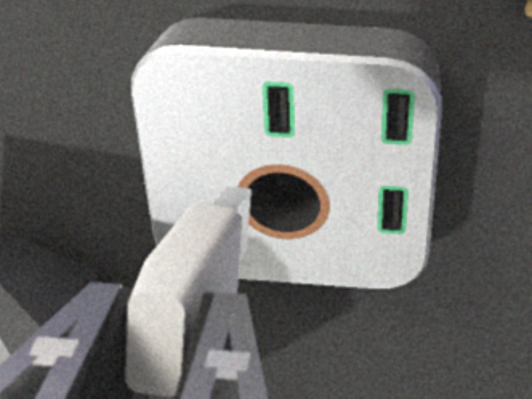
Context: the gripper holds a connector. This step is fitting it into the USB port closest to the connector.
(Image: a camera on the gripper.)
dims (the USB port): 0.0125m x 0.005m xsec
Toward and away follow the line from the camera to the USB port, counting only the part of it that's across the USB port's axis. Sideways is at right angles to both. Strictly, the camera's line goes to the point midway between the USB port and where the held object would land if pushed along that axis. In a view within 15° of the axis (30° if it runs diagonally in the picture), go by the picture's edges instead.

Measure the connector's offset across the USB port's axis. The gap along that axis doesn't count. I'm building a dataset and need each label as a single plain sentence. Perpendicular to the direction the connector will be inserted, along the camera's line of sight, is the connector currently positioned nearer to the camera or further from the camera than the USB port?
It is positioned further from the camera.
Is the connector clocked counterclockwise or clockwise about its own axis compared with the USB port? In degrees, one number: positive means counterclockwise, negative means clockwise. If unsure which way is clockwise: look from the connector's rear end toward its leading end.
-2.8
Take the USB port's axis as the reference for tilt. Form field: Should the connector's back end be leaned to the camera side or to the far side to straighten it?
The back end should be leaned 13.9° to the far side.
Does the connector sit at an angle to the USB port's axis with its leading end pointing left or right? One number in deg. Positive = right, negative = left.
+6.9
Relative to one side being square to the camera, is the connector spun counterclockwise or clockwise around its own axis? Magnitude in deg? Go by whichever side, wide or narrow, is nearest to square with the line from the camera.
counterclockwise, 26.6°
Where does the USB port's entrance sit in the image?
(278, 110)
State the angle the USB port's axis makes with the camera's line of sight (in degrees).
35.4°
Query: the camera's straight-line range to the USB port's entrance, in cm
14.4 cm
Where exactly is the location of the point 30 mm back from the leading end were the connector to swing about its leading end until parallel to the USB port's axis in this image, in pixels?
(177, 378)
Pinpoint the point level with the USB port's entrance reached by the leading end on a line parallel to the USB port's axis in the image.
(275, 113)
